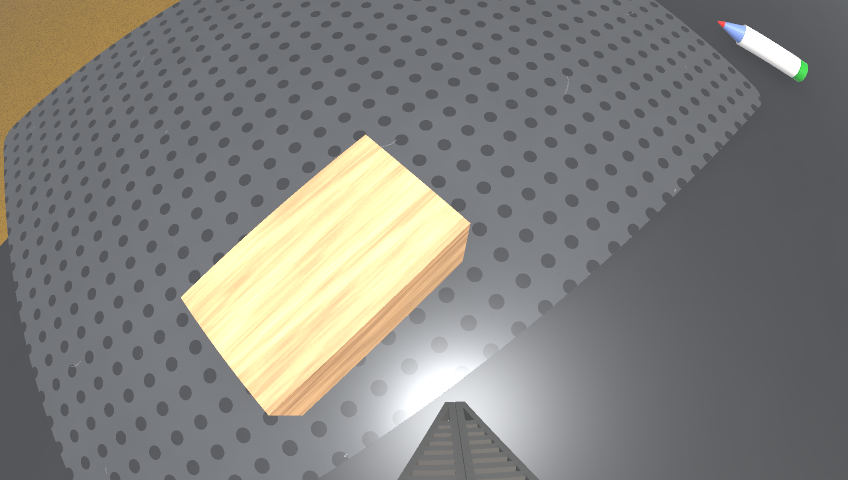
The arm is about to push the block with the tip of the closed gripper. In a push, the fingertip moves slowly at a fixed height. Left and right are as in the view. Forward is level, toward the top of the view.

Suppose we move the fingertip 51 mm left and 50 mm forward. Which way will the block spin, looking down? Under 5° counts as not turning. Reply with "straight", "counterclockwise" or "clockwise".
straight

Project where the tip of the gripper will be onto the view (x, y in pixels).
(334, 285)

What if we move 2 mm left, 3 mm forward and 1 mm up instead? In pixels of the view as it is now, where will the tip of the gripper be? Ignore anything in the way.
(449, 399)
